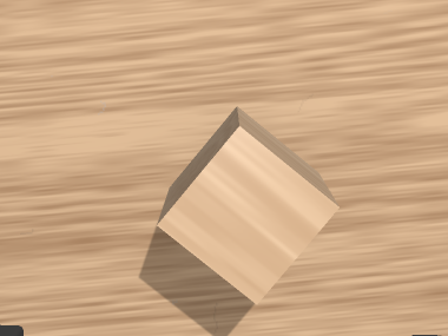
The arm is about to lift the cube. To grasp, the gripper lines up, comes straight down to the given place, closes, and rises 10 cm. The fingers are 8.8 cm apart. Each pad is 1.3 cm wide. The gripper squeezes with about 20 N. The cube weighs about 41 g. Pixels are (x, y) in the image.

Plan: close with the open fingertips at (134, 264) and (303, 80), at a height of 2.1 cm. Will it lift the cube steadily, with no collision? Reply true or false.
true
